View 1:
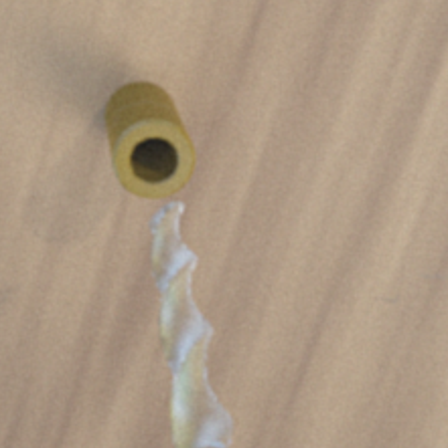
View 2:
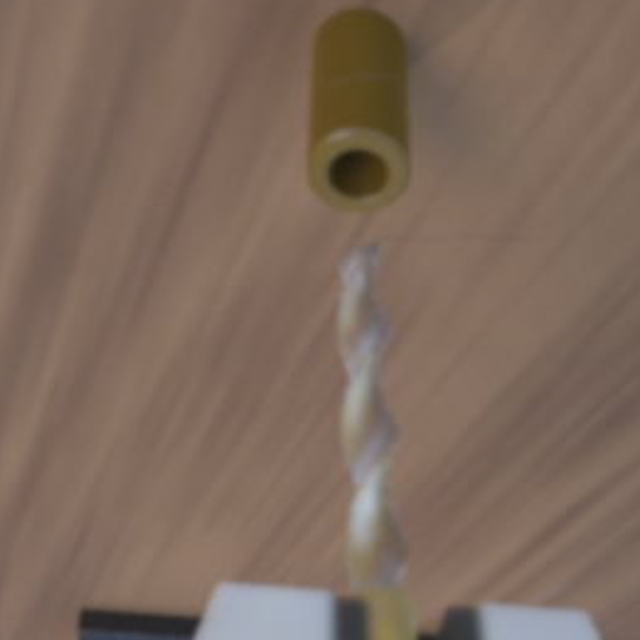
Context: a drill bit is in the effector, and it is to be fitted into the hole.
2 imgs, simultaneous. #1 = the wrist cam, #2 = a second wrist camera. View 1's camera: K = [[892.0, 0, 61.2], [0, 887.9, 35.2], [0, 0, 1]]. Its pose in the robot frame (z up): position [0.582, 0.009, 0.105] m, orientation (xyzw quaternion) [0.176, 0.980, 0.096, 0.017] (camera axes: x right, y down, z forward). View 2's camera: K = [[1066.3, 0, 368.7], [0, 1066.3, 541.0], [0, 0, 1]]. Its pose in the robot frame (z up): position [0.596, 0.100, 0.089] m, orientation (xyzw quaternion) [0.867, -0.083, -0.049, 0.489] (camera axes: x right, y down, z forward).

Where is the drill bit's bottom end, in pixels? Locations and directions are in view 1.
[166, 215]
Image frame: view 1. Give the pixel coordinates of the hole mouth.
[154, 160]
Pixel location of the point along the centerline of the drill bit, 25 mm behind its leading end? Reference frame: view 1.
[196, 396]
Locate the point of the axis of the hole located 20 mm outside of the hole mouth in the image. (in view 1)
[179, 241]
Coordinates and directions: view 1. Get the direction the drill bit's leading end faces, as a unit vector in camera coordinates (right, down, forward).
[0.03, -0.28, 0.96]
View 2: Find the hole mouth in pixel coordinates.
[358, 175]
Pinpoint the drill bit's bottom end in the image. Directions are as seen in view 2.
[359, 255]
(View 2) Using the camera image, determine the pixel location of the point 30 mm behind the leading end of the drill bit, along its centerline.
[378, 578]
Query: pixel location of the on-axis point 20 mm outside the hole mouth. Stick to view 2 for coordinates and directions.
[356, 359]
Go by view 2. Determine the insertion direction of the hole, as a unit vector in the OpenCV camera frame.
[0.00, -0.86, 0.52]
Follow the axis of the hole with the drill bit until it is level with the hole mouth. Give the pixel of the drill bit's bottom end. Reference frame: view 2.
[360, 161]
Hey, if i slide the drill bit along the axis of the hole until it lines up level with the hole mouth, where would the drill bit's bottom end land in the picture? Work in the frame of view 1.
[154, 174]
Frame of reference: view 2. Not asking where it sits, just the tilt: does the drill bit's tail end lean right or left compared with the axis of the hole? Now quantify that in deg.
Right, 2.5°
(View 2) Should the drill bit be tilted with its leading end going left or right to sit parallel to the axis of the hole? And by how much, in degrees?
Right, 2.5°
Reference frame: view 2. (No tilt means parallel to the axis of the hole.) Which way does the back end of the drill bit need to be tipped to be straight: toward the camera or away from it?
The back end needs to be tipped away from the camera.
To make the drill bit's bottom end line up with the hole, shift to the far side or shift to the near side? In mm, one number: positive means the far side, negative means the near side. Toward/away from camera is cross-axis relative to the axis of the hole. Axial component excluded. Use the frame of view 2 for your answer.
2
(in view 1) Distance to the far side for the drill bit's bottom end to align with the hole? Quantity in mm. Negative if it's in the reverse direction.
-1
